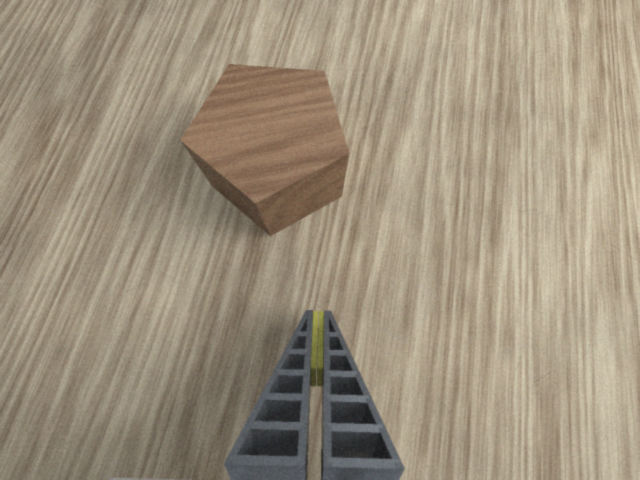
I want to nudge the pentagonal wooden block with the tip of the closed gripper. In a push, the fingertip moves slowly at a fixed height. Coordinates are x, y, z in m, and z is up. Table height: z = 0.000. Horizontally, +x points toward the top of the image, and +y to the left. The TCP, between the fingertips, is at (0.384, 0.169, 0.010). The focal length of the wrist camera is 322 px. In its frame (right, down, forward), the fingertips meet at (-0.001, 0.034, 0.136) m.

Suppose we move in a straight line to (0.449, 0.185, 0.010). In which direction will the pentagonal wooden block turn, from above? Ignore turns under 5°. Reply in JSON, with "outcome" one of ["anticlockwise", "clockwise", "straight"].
{"outcome": "straight"}

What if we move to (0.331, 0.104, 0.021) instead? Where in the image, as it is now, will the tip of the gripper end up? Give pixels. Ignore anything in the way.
(506, 476)

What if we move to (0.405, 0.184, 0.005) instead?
(287, 274)

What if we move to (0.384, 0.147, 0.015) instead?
(373, 319)

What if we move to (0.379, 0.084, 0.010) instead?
(519, 333)
